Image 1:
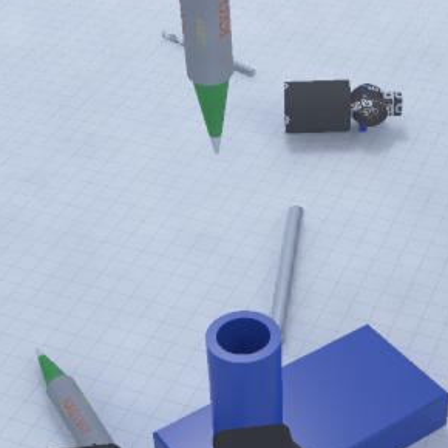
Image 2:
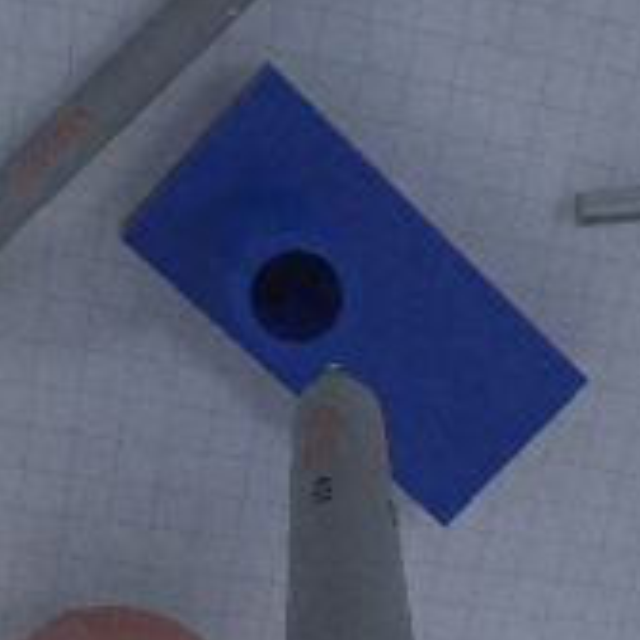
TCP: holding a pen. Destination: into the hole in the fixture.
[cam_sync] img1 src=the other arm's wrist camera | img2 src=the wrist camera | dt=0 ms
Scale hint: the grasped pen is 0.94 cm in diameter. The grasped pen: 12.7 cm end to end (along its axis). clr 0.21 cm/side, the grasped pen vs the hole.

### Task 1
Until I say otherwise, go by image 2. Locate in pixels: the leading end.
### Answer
[334, 367]
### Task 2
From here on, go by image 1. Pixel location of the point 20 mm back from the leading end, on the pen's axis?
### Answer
[210, 74]
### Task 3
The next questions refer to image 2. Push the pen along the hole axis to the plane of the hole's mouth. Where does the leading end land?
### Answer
[290, 273]
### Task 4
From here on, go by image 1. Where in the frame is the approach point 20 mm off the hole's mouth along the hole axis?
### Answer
[240, 273]
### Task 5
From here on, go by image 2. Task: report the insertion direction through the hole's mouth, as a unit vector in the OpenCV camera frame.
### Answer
[-0.19, -0.41, 0.89]
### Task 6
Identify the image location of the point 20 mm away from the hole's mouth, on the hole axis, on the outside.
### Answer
[311, 329]
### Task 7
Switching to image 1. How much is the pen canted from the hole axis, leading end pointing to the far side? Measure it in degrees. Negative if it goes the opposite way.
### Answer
5.9
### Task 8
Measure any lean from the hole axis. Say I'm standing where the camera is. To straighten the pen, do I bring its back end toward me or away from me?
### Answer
Away
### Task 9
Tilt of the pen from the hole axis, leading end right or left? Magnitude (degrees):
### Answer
0.7° right
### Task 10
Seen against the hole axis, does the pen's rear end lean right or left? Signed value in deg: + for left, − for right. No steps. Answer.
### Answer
0.7
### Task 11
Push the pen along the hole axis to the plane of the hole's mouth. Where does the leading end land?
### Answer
[228, 336]
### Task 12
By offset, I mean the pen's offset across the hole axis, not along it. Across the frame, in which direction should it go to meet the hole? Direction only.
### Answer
right
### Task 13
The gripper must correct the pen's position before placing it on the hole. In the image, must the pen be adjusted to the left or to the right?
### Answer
To the right
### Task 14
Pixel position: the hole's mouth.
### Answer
[243, 335]
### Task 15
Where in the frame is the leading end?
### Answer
[216, 152]
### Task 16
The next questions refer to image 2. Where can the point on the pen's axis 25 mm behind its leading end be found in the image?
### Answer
[338, 433]
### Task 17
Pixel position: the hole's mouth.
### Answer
[296, 297]
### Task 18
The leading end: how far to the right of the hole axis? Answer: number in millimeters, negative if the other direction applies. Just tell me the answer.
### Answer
-0.7
